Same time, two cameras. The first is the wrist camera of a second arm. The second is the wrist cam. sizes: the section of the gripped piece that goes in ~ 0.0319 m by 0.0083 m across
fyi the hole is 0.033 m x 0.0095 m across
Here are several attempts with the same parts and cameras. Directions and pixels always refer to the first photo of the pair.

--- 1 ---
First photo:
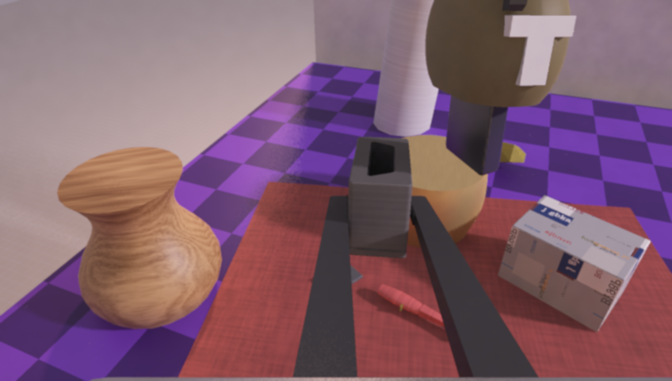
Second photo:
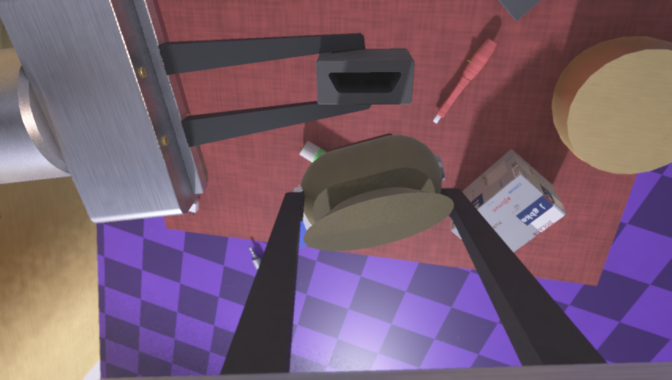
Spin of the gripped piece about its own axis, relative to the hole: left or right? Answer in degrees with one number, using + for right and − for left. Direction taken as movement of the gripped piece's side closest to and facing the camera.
14.7
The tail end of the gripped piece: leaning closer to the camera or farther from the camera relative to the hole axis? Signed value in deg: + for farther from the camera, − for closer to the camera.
3.9
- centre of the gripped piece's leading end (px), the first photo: (472, 160)
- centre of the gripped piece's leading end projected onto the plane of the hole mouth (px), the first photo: (471, 163)

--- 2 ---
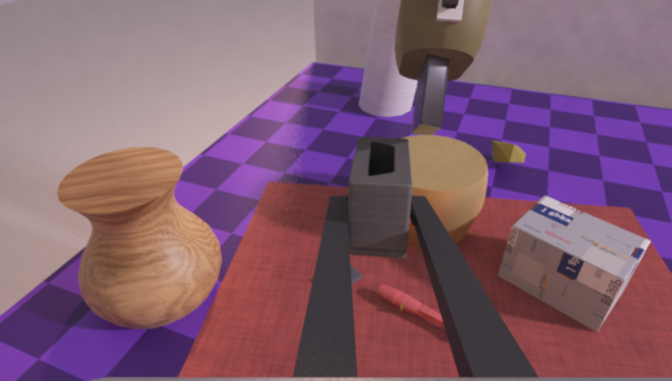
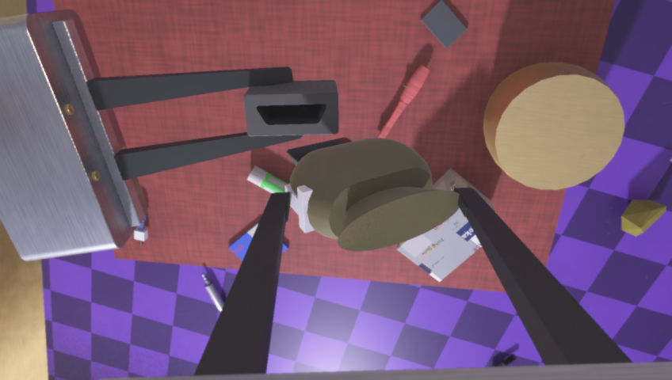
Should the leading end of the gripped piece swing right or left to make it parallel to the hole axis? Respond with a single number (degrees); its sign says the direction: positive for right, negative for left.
2.2
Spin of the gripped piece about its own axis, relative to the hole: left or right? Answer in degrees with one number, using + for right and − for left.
0.8
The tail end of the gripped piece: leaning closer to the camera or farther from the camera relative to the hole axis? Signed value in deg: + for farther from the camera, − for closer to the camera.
26.1
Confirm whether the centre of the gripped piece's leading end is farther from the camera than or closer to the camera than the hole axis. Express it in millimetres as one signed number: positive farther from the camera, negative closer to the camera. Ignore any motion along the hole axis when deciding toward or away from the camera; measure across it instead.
12.0
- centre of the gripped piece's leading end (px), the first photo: (425, 130)
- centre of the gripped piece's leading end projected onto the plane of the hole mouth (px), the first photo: (424, 148)

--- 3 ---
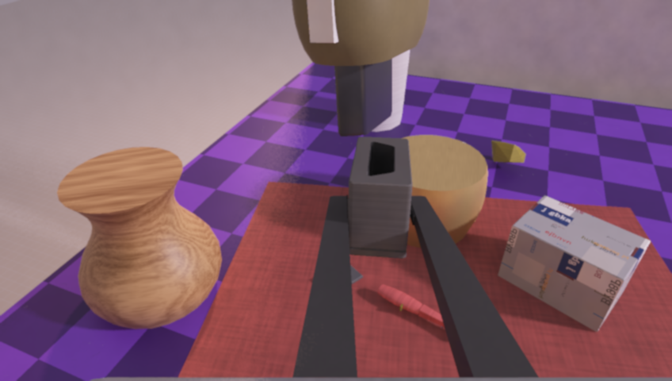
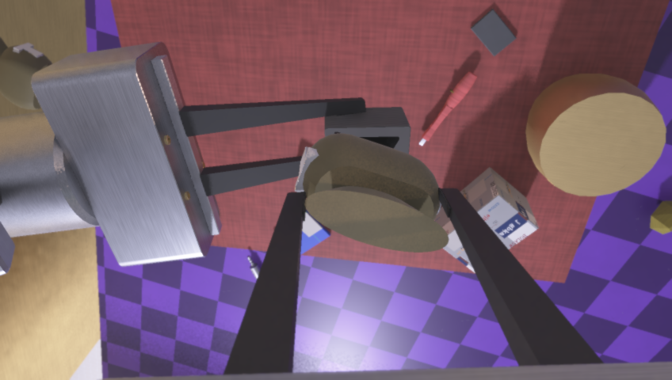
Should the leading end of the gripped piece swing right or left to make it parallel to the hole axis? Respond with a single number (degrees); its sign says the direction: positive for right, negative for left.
-3.5
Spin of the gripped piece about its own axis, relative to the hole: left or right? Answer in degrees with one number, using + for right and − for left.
-20.7
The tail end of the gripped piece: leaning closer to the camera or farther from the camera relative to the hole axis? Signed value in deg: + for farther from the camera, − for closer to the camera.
0.5
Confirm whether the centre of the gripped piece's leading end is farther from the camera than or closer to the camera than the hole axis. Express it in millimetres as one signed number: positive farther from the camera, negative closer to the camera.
-3.6
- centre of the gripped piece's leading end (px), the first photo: (369, 123)
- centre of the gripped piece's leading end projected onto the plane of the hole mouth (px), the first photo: (367, 161)

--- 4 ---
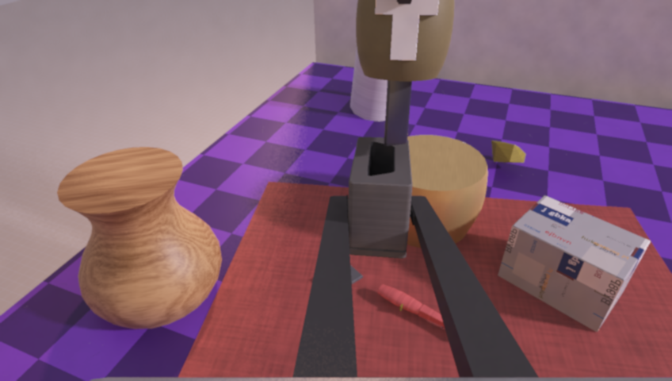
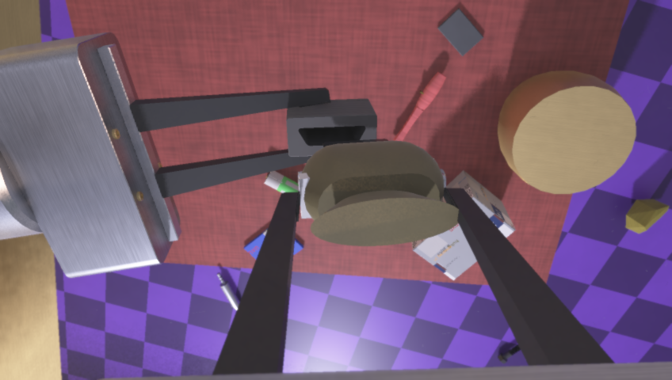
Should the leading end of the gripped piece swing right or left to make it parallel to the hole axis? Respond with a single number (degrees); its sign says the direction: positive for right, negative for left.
0.2
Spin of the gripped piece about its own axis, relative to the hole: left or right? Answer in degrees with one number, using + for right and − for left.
0.0
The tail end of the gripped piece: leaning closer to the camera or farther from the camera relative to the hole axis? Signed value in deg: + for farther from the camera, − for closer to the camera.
2.8
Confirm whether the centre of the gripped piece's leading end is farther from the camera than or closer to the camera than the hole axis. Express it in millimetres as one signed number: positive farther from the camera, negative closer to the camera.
10.7
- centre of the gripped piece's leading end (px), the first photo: (395, 134)
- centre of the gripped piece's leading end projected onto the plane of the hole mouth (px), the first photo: (394, 147)
